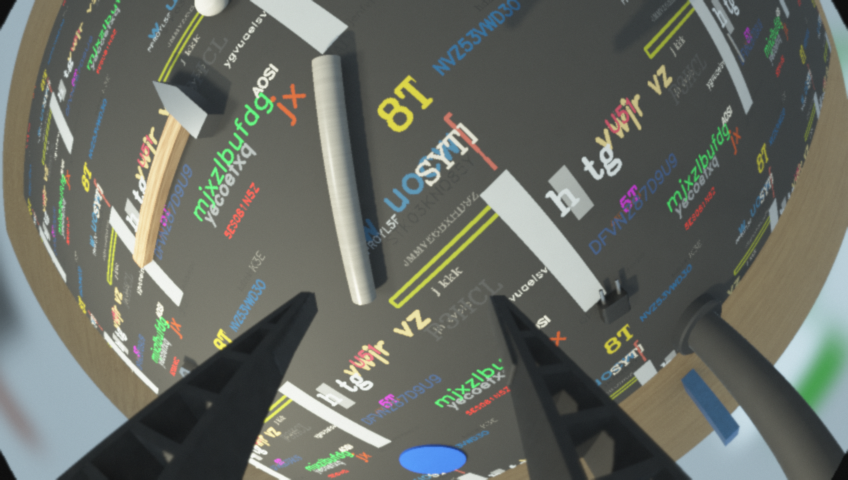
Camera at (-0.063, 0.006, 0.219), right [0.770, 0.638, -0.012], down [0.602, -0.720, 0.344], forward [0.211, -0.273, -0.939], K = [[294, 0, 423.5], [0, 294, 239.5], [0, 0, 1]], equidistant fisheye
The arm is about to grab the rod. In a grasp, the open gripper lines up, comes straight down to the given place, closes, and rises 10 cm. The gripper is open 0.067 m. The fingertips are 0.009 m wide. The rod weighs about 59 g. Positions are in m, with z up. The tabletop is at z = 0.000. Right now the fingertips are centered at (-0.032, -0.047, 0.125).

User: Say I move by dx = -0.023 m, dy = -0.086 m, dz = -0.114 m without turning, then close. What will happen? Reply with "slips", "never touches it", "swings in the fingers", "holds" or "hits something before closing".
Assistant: hits something before closing

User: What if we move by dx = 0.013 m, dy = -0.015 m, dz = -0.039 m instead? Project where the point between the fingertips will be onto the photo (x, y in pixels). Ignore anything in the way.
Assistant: (407, 297)

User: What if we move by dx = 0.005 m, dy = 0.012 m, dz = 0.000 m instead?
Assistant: (430, 292)

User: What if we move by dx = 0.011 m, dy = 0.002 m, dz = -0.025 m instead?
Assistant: (426, 286)

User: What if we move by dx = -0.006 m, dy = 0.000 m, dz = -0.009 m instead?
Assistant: (391, 286)

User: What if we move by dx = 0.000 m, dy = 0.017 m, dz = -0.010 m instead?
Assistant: (428, 263)

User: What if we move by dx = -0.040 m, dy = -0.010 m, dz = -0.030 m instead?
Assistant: (325, 234)

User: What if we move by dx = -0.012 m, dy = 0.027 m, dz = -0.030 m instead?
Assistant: (422, 210)
